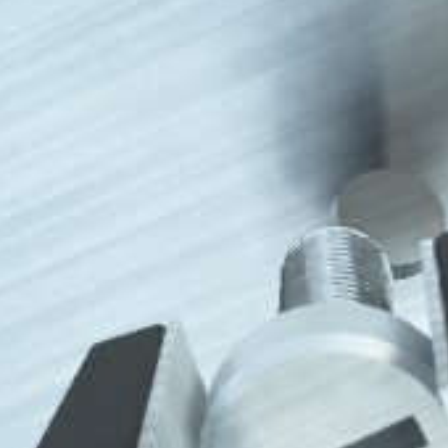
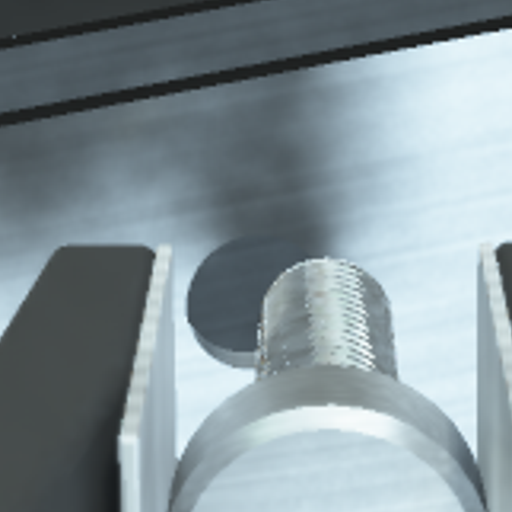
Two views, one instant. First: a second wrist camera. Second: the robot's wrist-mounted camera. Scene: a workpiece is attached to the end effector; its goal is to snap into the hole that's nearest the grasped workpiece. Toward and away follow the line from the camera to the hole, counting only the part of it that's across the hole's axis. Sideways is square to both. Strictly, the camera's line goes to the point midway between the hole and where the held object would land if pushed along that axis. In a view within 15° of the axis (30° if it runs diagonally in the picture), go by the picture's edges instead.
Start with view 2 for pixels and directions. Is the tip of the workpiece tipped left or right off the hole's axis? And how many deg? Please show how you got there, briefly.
Tip at x=325, y=320
30 mm back along its center line: x=327, y=482
If it were straight, that would be at x=409, y=476
The difference has a component of 76.5 px left
At about 16.25 px/mm, that's 76.5 / 16.25 = 4.7 mm
Its rear end leans asin(4.7 / 30) = 9° that way, so its tip points right
Answer: Right, 9°
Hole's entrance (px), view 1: x=388, y=225
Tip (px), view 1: x=336, y=278
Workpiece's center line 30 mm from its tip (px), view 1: x=336, y=403
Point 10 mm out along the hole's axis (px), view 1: x=372, y=264
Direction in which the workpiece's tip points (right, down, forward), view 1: [-0.01, -0.24, 0.97]
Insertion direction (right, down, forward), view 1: [0.15, -0.29, 0.94]
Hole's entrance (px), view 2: x=256, y=302
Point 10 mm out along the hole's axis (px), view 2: x=276, y=346
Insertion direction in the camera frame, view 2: [-0.18, -0.23, 0.96]
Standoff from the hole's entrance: 8.1 mm
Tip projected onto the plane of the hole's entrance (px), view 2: x=307, y=285
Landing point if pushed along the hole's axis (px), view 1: x=351, y=246
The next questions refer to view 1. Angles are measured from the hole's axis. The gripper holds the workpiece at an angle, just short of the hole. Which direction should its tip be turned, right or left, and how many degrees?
Right, 7 degrees
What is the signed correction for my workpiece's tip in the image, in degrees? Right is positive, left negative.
7°
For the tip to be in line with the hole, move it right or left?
Right
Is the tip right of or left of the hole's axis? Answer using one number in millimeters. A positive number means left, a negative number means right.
2.3
